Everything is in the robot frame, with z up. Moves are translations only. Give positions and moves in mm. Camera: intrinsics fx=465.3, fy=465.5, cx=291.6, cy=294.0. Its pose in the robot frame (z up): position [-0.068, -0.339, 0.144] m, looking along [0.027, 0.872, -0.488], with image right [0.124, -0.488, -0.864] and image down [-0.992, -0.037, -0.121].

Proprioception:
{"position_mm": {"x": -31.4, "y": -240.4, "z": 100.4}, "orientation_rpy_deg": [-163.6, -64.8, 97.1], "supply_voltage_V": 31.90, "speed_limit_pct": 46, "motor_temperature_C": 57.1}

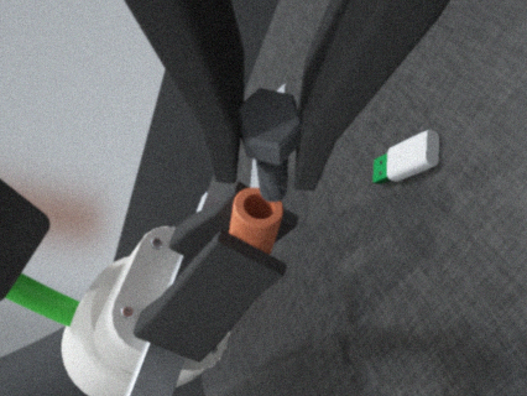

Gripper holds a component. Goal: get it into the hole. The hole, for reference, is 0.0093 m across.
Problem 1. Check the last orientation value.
[-163.6, -64.8, 97.1]
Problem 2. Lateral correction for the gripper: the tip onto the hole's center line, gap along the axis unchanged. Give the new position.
{"x": -31.3, "y": -239.4, "z": 103.2}
